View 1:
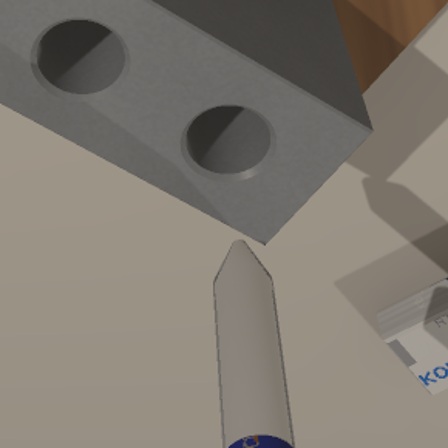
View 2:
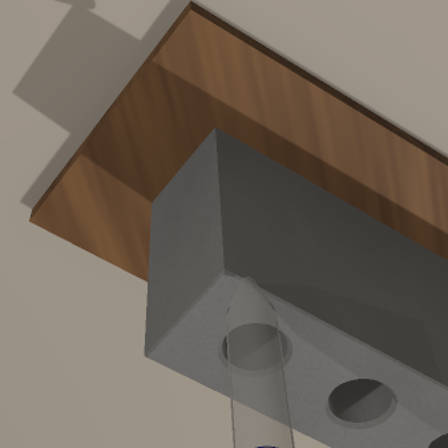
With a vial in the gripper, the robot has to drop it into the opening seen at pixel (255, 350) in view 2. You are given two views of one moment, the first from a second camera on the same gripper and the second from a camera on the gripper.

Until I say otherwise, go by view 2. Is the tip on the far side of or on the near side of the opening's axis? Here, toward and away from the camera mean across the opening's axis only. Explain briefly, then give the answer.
View 2: tip at (247, 281), opening at (255, 350)
View 1: tip at (239, 244), opening at (228, 143)
Let g be the gap along the axis, d the offset away from view 2's camera, and s the offset to the right in view 2
s ≈ -0.1 mm
In view 2 it looks -11.2 mm out along the axis: 0.75 g + 0.66 d = -11.2
In view 1 it looks 14.9 mm out along the axis: 0.63 g - 0.78 d = 14.9
Solving: g = 1.1 mm, d = -18.2 mm
=> near side
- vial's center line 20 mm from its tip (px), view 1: (250, 357)
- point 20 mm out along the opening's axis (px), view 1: (238, 246)
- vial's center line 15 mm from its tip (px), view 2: (254, 351)
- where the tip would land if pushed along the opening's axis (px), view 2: (247, 276)
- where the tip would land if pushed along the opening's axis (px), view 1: (238, 239)
